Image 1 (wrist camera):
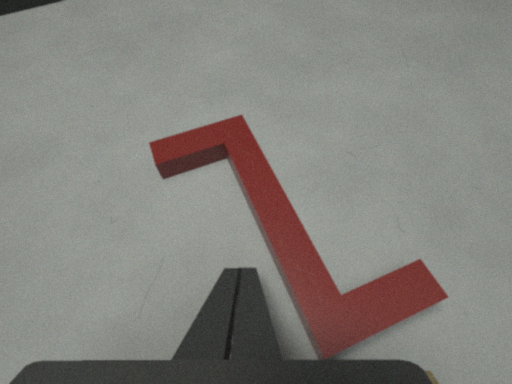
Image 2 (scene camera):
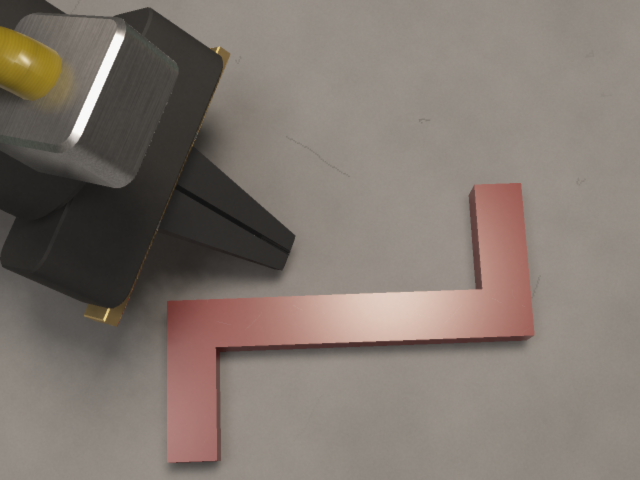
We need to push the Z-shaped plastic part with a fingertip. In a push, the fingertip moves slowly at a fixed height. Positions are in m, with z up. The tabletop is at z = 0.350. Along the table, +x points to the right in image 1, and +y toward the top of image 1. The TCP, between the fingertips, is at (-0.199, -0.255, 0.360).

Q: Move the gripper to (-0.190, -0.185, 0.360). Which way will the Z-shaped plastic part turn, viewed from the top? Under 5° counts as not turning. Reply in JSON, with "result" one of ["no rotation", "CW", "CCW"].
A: {"result": "CW"}
